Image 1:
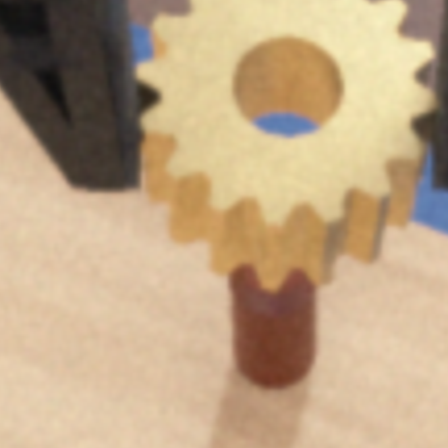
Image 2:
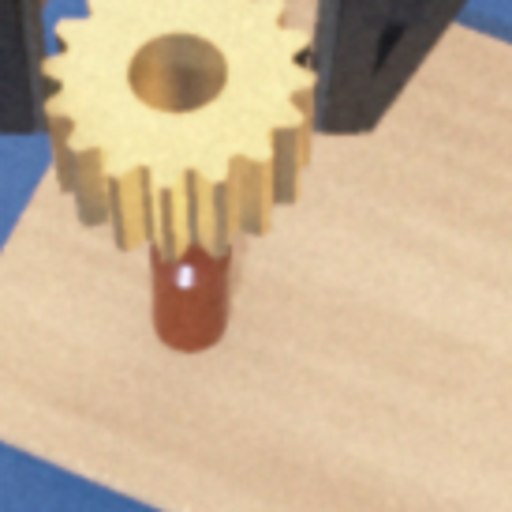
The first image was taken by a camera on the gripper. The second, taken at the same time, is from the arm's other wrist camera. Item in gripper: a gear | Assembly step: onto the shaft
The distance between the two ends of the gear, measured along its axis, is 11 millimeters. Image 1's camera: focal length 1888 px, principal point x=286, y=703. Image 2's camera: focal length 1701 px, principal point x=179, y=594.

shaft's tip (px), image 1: x=273, y=267
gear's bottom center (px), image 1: x=283, y=159
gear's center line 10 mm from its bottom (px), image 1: x=287, y=96
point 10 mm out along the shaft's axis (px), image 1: x=272, y=209
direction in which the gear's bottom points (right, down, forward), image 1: [-0.04, 0.24, 0.97]
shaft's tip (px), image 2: x=190, y=242
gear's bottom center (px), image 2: x=182, y=153
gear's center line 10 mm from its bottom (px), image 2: x=178, y=83
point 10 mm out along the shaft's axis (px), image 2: x=191, y=190
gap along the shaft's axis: 1.7 cm
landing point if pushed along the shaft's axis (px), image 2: x=181, y=246
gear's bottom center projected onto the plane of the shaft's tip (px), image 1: x=283, y=263
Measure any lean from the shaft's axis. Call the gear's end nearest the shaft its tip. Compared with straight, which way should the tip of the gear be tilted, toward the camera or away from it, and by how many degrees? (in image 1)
Toward the camera, 4°
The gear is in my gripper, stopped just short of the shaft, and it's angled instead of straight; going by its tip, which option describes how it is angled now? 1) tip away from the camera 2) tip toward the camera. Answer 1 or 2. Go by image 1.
1
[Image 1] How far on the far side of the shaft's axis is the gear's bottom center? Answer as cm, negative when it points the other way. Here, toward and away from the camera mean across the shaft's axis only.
0.0
